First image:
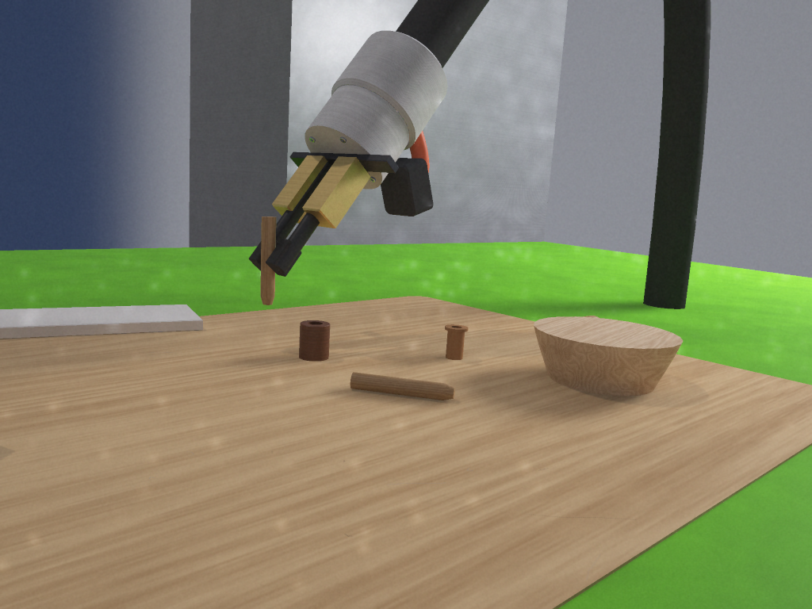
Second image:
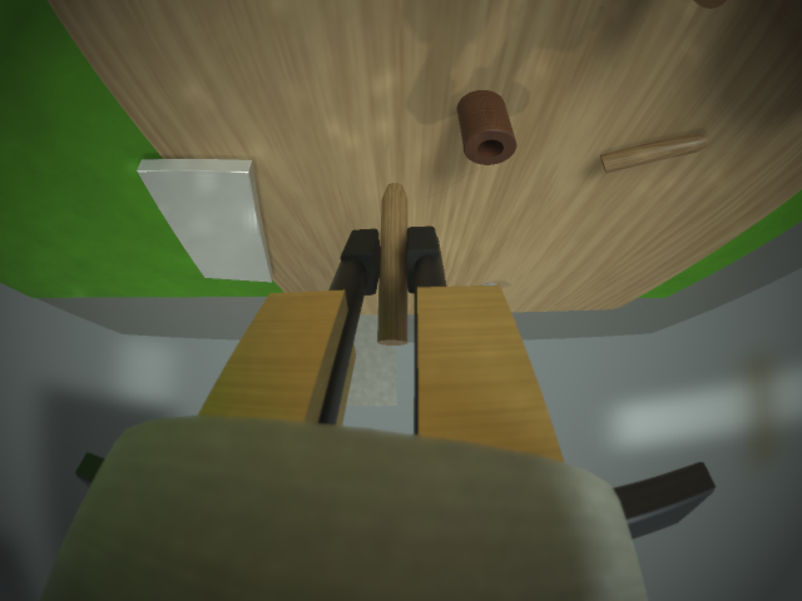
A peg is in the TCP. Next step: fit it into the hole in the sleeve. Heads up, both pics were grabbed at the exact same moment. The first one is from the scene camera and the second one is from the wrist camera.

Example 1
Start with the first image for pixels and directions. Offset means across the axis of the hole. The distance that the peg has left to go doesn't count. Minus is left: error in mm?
-32.9 mm
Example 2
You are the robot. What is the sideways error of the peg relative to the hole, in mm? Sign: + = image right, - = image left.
-32.9 mm
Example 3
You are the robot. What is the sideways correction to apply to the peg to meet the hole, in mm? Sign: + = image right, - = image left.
+32.9 mm
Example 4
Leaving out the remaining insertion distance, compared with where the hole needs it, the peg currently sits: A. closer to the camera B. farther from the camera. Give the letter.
B
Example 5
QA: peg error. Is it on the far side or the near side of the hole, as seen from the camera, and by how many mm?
Far side, 21.1 mm
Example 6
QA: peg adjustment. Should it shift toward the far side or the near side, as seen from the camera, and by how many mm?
Near side, 21.1 mm
